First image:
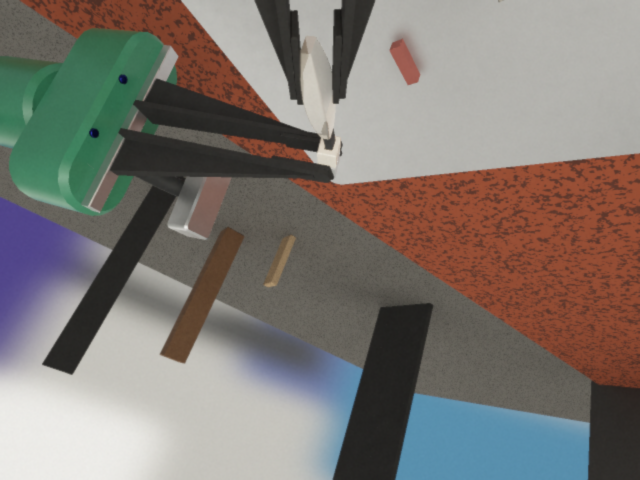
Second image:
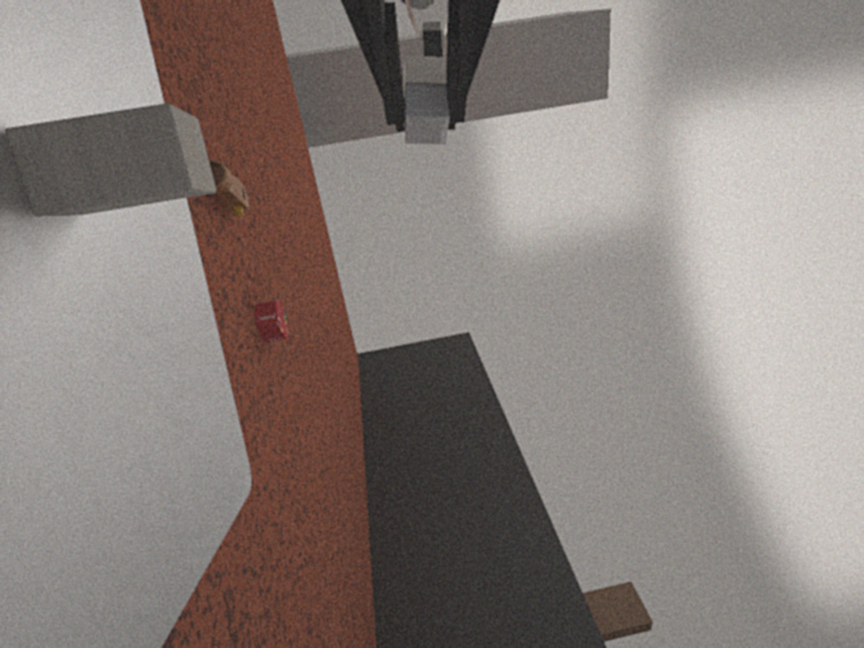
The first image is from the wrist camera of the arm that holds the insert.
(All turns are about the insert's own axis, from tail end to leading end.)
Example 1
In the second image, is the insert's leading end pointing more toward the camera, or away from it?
Toward
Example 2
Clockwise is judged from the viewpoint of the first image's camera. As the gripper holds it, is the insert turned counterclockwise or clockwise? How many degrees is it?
Clockwise, 17 deg
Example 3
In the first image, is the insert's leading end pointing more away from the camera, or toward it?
Away
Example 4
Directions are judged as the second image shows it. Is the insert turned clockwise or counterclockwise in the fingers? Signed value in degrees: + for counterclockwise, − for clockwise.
+17
